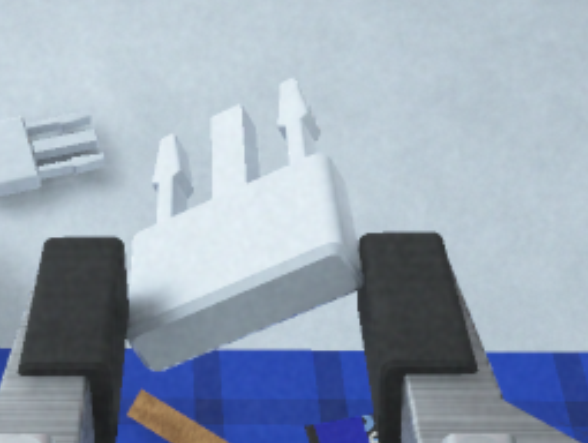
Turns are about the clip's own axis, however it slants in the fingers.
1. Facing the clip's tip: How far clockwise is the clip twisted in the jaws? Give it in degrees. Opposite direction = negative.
26

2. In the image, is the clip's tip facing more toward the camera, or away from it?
Away

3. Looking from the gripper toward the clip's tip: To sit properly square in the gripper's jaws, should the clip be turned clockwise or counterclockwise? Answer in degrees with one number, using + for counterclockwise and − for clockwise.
-26

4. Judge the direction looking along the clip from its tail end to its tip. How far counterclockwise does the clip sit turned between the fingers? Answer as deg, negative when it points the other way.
26

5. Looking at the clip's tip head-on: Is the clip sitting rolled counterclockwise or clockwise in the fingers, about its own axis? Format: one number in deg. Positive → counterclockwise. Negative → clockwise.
-26
